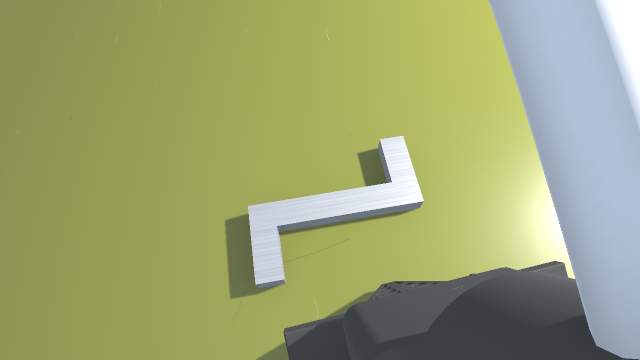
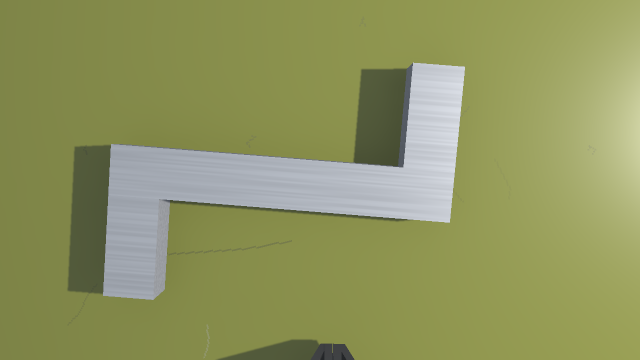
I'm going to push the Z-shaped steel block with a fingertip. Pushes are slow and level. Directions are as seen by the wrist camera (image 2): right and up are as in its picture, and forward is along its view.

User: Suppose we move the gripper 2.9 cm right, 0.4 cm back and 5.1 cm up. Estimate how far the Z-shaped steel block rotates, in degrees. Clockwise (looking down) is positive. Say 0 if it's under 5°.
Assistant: -12

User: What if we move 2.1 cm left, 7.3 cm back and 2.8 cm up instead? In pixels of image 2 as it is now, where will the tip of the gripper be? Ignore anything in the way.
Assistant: [197, 330]
